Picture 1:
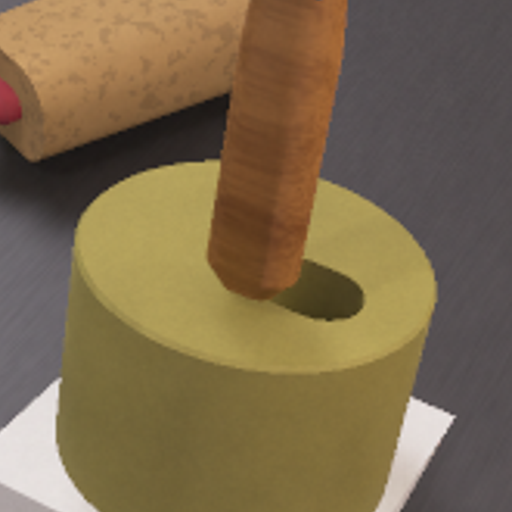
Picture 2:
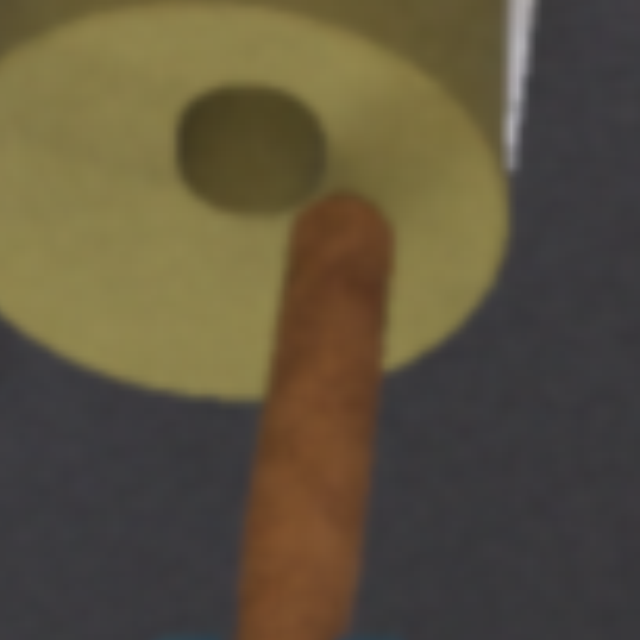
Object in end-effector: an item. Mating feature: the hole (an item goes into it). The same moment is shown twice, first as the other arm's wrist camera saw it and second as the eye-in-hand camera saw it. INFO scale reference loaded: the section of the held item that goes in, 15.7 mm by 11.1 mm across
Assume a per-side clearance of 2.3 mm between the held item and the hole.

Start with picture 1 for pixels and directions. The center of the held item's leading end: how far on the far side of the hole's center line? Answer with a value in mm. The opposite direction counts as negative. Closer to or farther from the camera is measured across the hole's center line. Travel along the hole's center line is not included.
-7.6
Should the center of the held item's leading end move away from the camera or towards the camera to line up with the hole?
Away
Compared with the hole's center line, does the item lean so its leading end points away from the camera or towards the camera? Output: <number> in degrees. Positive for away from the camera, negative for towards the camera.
-3
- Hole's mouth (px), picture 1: (307, 287)
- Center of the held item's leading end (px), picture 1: (248, 286)
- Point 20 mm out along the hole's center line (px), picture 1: (328, 186)
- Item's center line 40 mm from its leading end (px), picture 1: (288, 60)
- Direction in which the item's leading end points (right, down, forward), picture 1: [-0.15, 0.86, 0.49]
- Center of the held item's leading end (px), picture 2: (346, 221)
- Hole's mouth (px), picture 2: (250, 152)
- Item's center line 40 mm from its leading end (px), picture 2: (304, 532)
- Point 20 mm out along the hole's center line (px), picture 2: (233, 295)
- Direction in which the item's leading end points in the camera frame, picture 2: [0.10, -0.86, 0.49]
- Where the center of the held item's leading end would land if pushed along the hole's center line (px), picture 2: (348, 199)
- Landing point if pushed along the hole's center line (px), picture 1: (245, 302)
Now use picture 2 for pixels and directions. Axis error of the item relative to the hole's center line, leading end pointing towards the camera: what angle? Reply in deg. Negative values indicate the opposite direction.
+1
